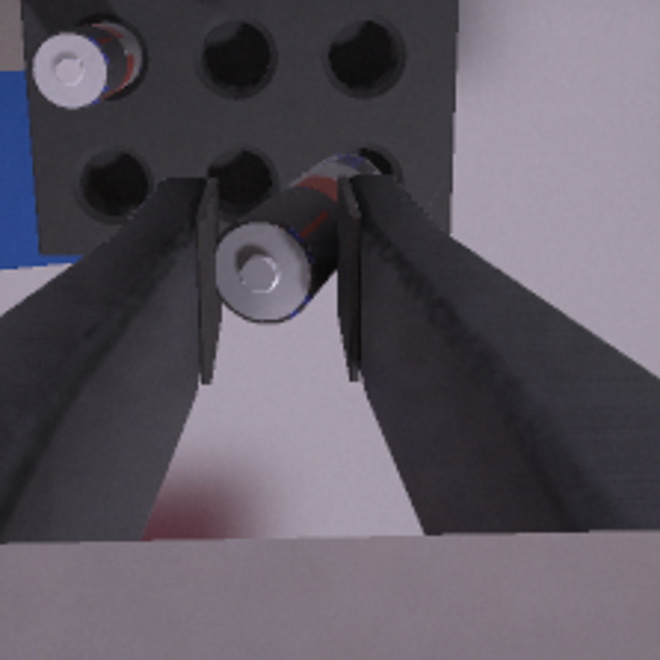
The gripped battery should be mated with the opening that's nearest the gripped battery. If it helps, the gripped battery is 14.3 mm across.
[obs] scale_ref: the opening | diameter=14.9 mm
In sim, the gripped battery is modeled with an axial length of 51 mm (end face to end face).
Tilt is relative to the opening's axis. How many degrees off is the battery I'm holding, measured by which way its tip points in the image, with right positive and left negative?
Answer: 16°
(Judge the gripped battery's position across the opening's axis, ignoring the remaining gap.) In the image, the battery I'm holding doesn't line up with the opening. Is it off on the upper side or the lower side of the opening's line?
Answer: upper
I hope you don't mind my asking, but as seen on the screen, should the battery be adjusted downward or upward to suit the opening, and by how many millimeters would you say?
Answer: Downward, 6.7 mm
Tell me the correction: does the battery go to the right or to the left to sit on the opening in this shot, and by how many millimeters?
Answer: To the right, 6.5 millimeters
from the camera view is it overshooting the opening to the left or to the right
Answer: to the left
